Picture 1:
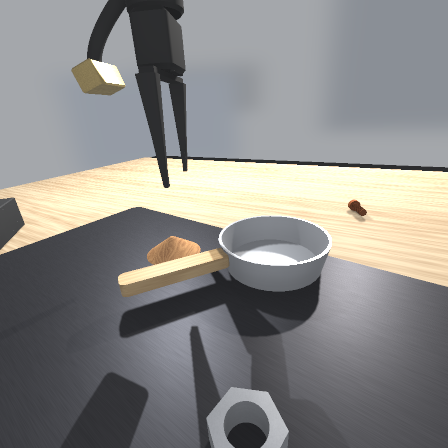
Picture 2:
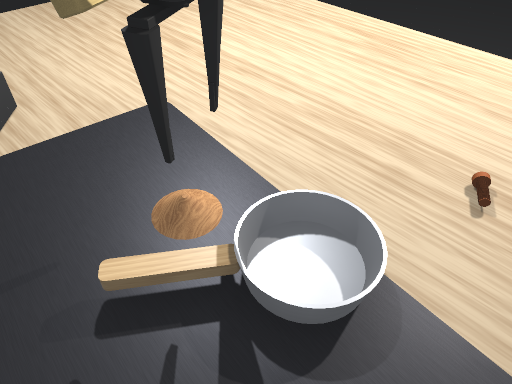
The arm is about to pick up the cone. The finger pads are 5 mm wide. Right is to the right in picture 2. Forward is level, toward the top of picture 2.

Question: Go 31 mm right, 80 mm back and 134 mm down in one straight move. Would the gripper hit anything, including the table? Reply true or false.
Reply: true
